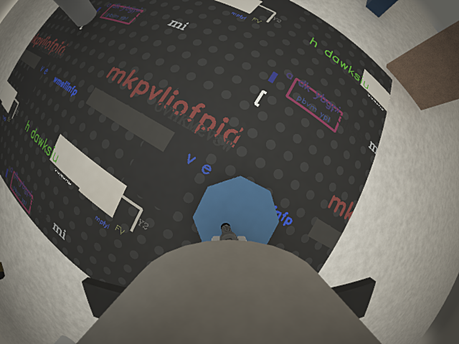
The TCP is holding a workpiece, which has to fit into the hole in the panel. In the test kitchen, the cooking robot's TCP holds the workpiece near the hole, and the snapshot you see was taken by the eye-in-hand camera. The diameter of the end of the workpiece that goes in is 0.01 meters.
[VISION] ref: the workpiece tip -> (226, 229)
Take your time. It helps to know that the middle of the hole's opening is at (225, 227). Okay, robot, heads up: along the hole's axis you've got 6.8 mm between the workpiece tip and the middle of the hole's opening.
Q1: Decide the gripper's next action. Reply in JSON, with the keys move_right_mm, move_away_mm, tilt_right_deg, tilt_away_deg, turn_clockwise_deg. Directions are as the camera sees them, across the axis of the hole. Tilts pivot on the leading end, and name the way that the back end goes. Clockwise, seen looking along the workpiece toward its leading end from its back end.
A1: {"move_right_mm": -0.1, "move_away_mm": -0.1, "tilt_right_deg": 0, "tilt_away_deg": 0, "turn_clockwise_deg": 0}
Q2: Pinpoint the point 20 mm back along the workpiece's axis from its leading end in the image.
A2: (227, 234)
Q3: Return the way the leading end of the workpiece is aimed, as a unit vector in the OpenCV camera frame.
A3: [-0.08, 0.01, 1.00]
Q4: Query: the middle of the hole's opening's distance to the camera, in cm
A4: 20.9 cm
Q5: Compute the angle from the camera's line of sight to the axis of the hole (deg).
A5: 15.9°
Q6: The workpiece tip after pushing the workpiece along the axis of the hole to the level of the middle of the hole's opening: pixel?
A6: (225, 227)
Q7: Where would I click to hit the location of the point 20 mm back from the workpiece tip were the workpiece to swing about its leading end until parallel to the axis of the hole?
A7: (227, 234)
